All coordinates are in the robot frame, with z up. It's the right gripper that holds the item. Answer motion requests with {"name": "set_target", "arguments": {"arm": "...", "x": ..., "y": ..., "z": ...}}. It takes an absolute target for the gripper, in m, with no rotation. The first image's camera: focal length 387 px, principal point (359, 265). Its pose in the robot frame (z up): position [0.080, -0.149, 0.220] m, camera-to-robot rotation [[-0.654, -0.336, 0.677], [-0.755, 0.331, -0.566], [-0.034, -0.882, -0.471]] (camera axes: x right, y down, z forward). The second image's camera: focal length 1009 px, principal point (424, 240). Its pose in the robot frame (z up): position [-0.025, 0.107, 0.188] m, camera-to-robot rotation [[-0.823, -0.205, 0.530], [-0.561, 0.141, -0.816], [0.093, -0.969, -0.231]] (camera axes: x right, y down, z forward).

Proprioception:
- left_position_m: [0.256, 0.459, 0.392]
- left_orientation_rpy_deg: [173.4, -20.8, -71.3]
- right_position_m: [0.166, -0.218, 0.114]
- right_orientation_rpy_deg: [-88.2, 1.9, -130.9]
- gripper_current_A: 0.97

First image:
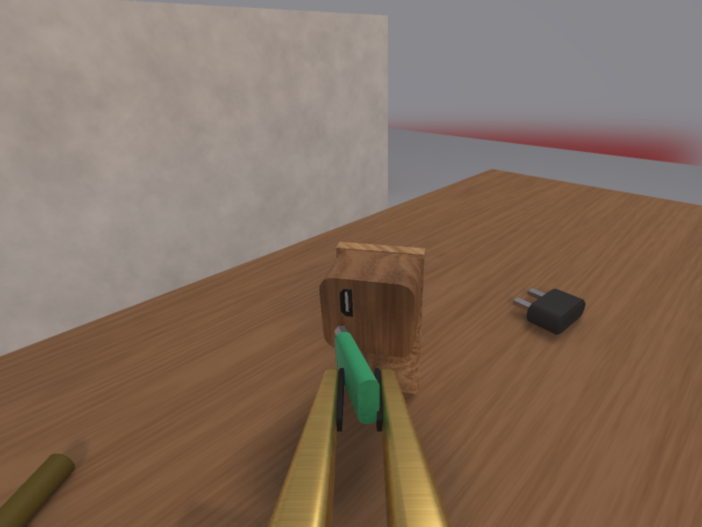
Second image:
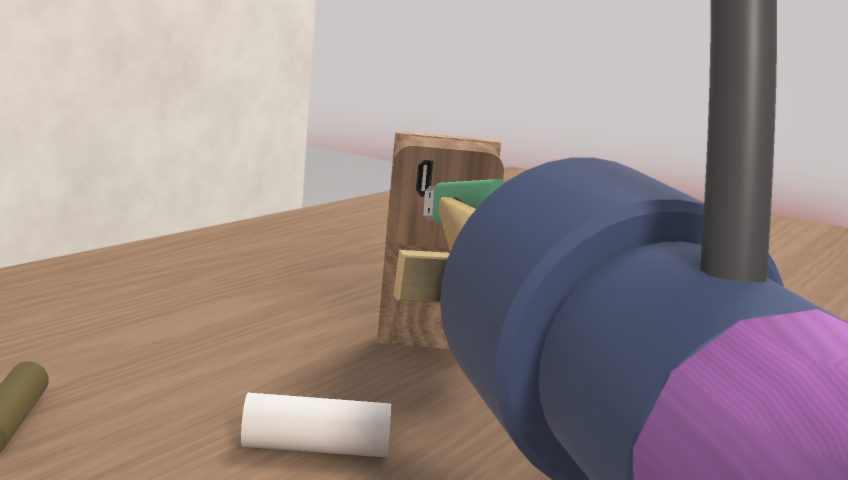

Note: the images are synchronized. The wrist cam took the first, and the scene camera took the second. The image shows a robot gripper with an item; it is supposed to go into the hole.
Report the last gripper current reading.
0.97 A
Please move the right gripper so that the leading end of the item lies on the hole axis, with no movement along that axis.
{"name": "set_target", "arguments": {"arm": "right", "x": 0.168, "y": -0.217, "z": 0.121}}
